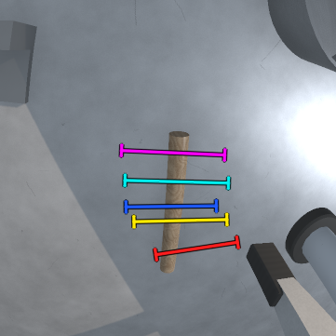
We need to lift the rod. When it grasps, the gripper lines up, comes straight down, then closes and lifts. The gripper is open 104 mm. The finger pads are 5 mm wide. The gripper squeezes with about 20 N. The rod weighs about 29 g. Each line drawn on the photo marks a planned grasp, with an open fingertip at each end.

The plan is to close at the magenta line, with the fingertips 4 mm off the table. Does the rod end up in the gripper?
Yes
